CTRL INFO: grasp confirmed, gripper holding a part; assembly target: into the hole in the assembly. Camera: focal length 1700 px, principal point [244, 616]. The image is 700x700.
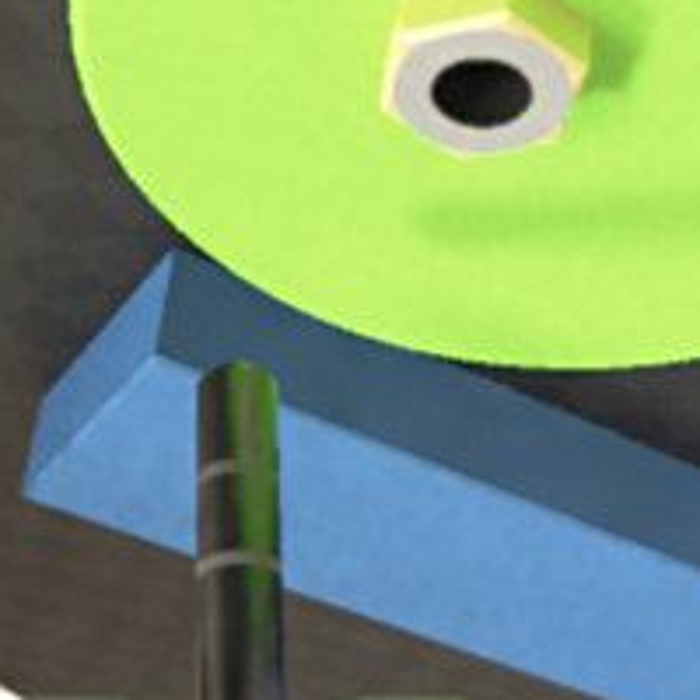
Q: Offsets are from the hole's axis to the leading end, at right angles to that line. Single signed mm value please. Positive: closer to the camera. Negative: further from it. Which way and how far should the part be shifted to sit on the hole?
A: 24.5
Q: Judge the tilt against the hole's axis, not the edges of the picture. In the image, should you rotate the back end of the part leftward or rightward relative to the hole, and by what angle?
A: Leftward, 9°
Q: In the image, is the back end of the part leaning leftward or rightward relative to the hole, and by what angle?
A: Rightward, 9°
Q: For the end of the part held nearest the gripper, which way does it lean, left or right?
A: right
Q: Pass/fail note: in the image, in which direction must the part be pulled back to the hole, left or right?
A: Right
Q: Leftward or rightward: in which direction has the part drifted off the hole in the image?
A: Leftward
